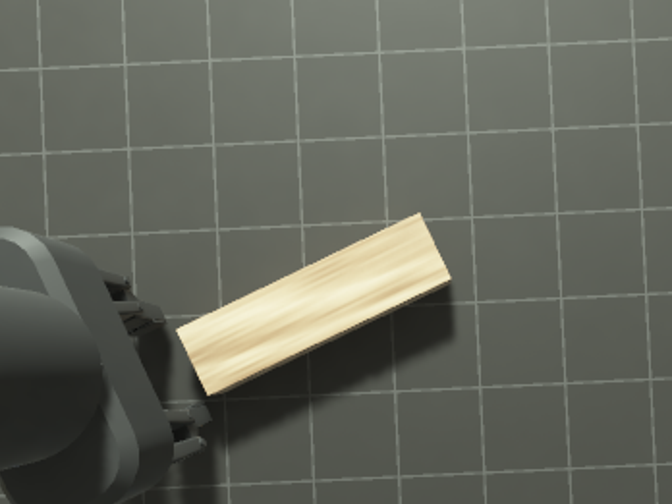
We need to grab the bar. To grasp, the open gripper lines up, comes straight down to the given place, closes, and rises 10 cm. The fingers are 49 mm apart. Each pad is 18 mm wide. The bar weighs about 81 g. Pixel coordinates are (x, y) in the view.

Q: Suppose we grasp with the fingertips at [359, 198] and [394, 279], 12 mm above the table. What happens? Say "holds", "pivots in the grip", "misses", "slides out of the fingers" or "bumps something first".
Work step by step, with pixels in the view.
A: Way in: a finger hits the bar at [408, 272].
Answer: bumps something first
